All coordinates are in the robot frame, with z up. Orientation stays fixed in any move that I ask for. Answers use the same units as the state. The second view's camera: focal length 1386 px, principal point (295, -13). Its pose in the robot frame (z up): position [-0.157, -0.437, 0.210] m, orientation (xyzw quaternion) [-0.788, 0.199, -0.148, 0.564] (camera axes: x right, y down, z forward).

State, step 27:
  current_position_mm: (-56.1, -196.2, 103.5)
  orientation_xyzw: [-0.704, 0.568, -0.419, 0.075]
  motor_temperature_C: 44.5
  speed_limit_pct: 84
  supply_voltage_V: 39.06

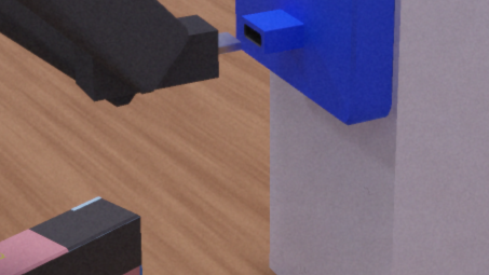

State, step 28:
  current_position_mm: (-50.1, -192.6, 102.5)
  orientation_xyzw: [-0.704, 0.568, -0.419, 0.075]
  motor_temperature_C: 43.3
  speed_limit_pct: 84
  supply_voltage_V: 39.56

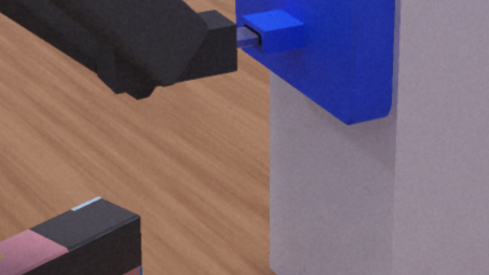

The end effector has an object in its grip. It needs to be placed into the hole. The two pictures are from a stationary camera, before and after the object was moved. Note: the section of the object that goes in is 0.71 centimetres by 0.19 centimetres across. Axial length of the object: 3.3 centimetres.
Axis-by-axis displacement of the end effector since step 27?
(6.0, 3.6, -1.0)

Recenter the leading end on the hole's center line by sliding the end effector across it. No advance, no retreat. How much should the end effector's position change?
(0.0, 0.0, 0.0)
